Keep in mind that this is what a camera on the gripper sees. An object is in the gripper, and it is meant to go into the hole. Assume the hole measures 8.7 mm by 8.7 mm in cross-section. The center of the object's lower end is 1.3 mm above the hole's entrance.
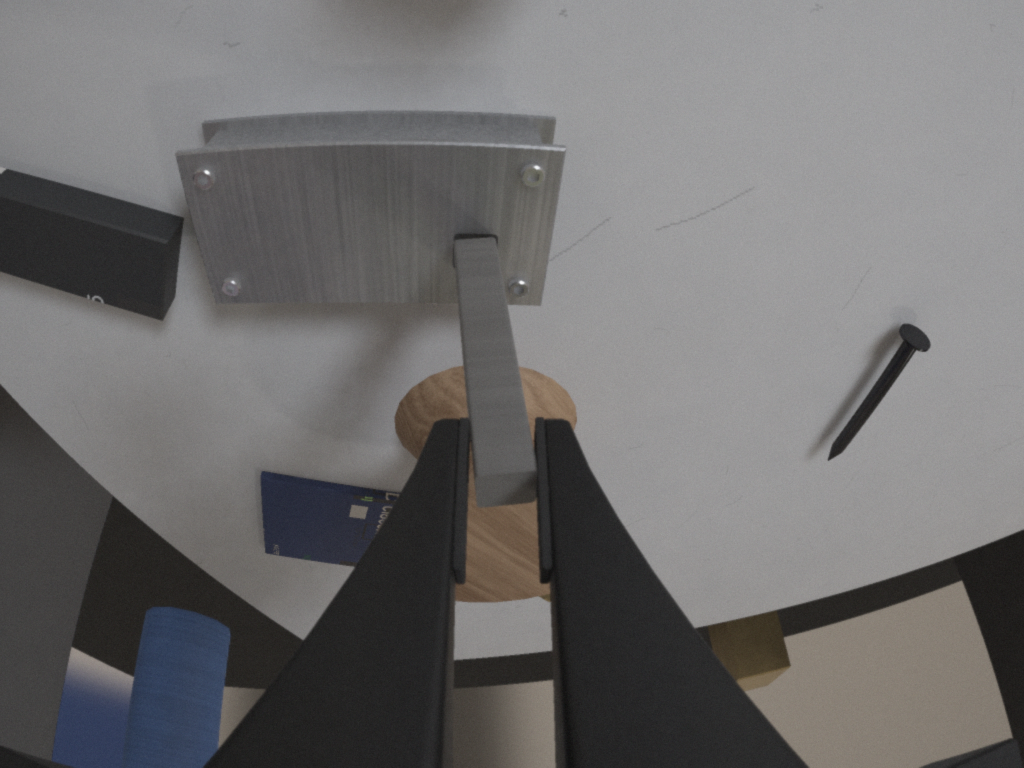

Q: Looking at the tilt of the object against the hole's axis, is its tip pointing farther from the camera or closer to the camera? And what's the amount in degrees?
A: Farther, 0.3°
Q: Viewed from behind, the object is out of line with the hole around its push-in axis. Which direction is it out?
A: Counterclockwise
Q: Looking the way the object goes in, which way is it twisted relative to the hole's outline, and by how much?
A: Counterclockwise, 4.5°
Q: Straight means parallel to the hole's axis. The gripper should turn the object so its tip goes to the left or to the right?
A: So the tip goes to the right.
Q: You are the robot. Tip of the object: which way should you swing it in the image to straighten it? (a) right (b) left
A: a
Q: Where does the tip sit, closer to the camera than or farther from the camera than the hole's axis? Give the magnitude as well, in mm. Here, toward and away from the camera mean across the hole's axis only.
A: 0 mm
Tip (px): (475, 255)
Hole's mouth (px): (475, 252)
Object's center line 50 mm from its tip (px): (503, 469)
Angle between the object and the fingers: 6.3°
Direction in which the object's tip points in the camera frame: [-0.12, -0.74, 0.67]
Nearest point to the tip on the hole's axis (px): (475, 255)
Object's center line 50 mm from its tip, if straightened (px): (482, 472)
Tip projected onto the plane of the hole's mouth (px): (474, 252)
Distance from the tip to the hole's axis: 0 mm
